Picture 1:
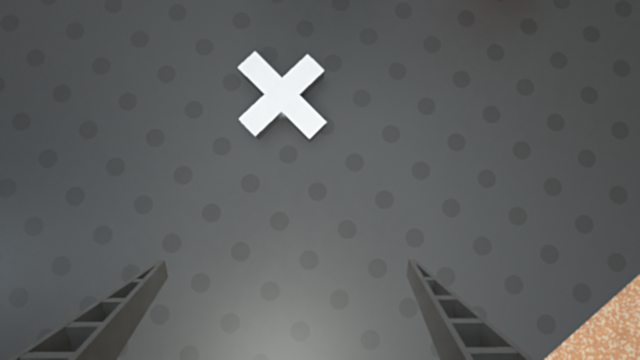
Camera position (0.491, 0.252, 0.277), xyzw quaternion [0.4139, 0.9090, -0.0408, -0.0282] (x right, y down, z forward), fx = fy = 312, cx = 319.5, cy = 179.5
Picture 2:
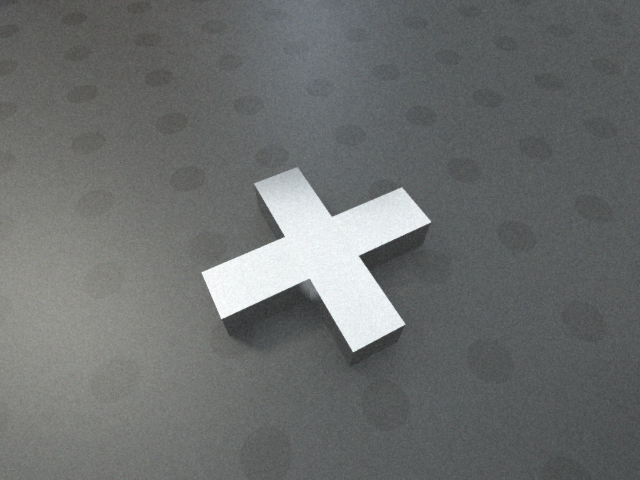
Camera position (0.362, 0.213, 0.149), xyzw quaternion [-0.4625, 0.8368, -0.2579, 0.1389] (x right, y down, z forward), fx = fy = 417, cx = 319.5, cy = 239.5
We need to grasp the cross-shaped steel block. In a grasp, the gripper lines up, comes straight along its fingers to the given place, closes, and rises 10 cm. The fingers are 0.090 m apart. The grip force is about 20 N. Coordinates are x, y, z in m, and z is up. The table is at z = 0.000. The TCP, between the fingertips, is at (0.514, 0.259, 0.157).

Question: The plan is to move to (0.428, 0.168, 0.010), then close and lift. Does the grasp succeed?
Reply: Yes.

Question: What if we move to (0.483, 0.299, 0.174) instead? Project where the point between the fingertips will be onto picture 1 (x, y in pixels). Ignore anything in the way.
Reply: (442, 286)

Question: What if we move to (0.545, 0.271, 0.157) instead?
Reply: (256, 356)

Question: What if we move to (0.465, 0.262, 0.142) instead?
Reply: (371, 179)

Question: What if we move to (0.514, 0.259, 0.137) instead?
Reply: (291, 259)

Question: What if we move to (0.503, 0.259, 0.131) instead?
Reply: (308, 239)

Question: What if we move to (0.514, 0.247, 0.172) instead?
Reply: (256, 251)

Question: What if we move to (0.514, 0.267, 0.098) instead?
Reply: (308, 258)
